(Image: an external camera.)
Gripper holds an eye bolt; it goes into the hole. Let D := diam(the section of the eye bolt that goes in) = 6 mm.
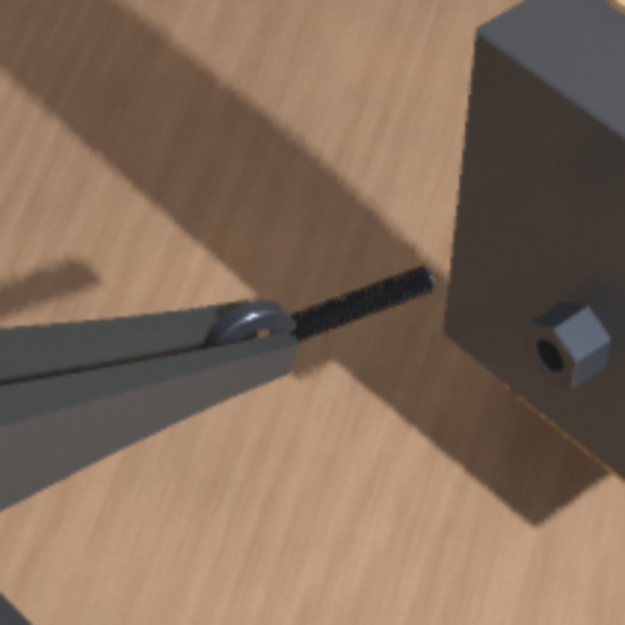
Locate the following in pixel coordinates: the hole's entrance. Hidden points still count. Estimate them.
(549, 356)

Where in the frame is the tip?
(427, 278)

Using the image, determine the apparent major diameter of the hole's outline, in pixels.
37 px

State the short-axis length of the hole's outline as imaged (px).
20 px

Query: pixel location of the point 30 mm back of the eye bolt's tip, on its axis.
(291, 329)

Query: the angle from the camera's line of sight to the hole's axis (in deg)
57 deg

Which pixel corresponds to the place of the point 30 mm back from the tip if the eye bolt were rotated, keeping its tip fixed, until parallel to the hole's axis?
(312, 350)

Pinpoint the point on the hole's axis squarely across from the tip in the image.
(506, 385)

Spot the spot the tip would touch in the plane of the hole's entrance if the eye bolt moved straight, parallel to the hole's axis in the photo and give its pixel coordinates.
(471, 251)

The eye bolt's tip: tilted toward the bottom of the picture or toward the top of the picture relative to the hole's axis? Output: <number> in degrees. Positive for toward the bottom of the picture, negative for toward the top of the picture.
11

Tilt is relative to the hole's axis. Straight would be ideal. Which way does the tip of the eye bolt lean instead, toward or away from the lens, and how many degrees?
Toward the lens, 8°

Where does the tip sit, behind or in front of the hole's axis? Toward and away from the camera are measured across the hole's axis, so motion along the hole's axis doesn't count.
Behind
